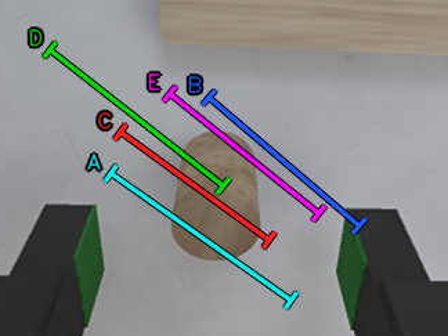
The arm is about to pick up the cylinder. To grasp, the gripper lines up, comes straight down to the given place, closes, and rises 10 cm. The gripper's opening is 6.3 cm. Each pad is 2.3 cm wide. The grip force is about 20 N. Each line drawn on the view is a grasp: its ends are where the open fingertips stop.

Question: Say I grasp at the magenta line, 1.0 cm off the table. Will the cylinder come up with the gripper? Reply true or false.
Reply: true
